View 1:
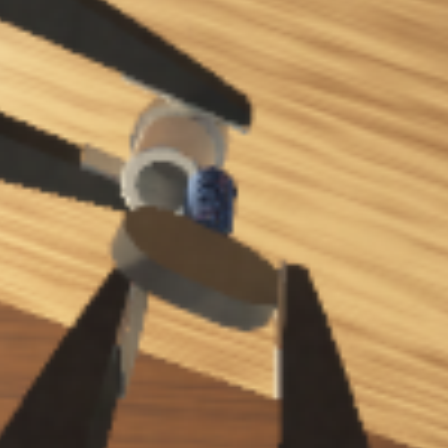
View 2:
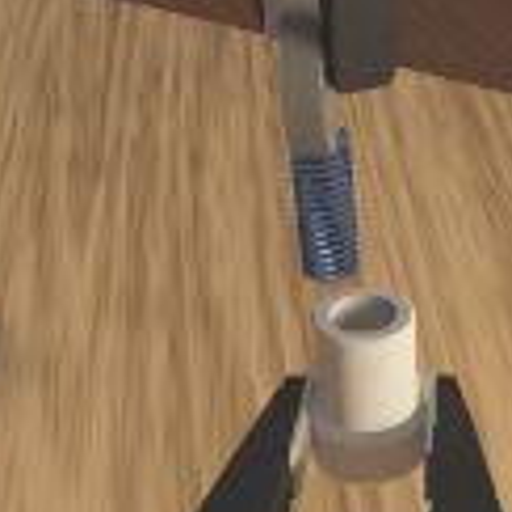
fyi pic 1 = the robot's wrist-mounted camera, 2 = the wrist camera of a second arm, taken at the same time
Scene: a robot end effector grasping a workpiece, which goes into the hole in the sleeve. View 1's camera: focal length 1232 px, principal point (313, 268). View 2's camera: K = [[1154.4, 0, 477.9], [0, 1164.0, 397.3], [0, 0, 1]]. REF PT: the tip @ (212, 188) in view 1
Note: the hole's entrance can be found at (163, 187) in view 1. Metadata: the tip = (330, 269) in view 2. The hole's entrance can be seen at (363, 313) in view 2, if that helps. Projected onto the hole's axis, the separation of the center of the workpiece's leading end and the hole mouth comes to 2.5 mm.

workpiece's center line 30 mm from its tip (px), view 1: (196, 277)
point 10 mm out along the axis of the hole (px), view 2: (359, 246)
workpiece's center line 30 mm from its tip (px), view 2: (311, 48)
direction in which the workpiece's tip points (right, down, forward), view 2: [0.00, 0.82, 0.58]
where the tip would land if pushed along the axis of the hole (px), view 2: (332, 285)
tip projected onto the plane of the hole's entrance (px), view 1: (214, 182)
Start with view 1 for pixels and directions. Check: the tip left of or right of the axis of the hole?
right
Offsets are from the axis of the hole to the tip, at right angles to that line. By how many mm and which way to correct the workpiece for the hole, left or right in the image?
7.4 mm left
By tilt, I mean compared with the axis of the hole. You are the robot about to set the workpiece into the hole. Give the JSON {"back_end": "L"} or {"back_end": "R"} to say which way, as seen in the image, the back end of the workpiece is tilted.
{"back_end": "R"}
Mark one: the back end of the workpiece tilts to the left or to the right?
right
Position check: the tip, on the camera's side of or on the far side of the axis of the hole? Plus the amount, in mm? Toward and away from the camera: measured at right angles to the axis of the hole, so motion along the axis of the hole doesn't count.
camera's side, 3.6 mm
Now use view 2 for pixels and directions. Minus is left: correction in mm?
3.9 mm
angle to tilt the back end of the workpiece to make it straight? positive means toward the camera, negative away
+2°
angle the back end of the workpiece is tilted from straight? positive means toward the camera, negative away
-2°
